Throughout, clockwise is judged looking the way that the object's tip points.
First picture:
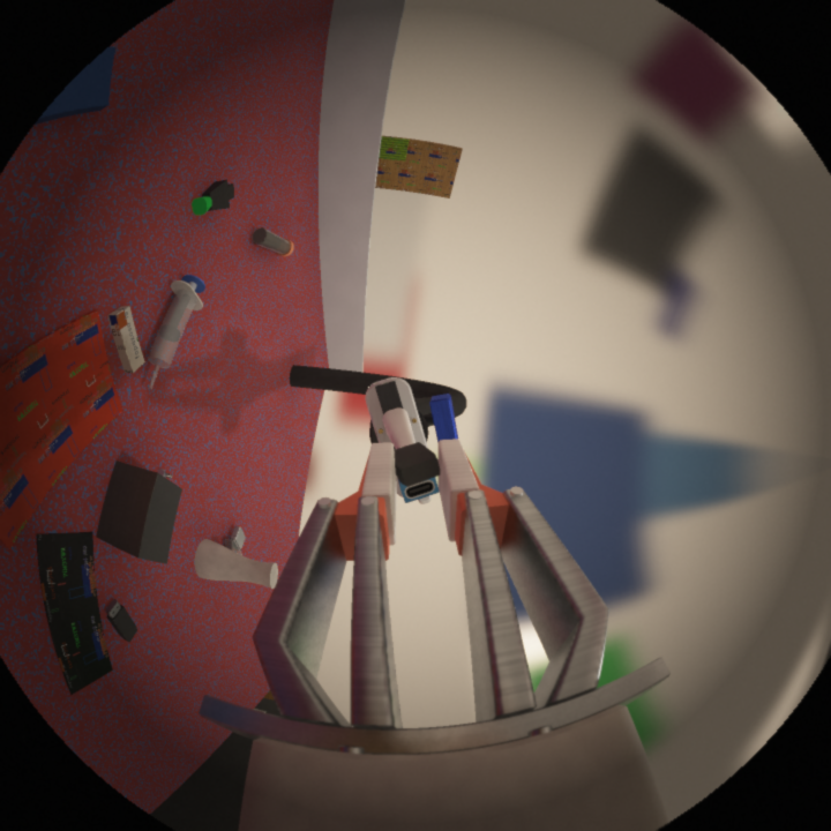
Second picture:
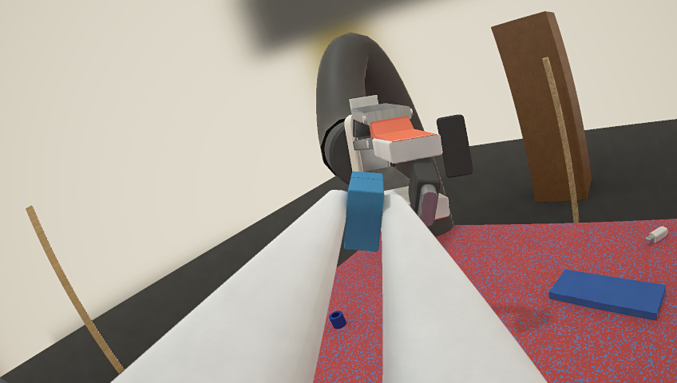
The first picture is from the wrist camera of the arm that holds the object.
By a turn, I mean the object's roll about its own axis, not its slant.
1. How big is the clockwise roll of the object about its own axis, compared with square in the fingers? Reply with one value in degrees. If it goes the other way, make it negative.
-13.1
